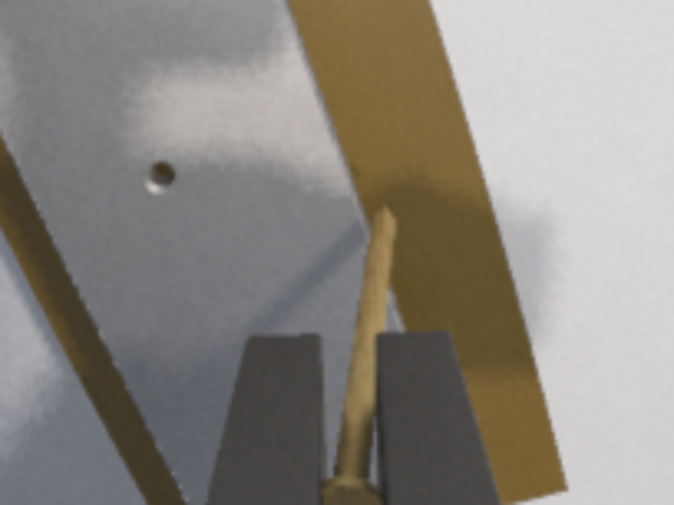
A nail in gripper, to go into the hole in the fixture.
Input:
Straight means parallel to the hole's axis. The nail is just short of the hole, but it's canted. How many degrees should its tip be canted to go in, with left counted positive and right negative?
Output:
+4.3°
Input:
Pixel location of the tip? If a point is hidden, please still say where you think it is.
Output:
(384, 207)
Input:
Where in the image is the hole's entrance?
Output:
(160, 176)
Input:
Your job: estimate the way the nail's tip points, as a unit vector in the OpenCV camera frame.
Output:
[0.12, -0.53, 0.84]
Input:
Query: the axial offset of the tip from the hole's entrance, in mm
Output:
0.2
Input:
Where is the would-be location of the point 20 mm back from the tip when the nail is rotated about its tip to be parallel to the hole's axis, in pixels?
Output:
(390, 301)
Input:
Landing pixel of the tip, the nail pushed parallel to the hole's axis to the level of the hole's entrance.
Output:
(384, 207)
